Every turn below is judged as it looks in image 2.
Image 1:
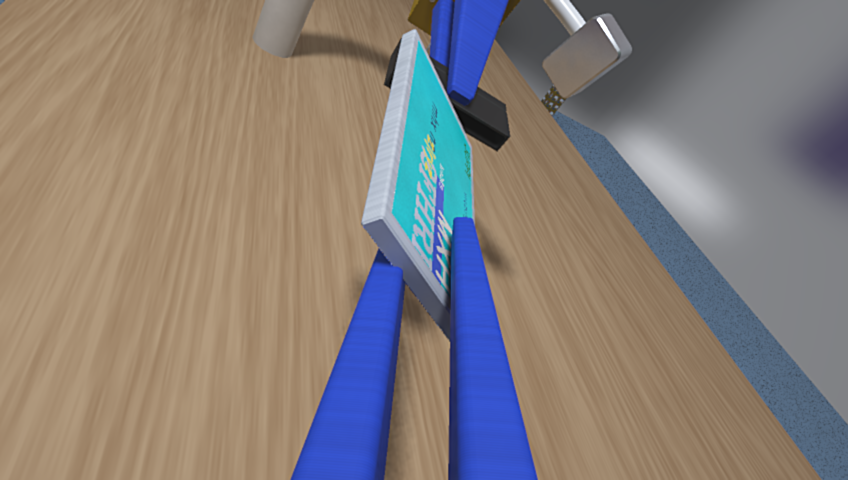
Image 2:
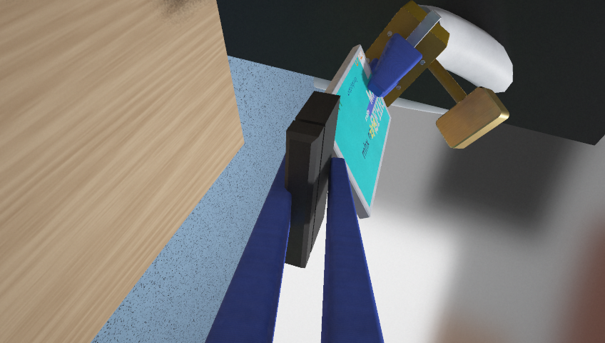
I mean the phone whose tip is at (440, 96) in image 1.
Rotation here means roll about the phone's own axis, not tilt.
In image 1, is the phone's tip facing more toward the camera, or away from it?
Away
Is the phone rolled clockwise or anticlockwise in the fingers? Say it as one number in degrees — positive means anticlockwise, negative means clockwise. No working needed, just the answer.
-27.8
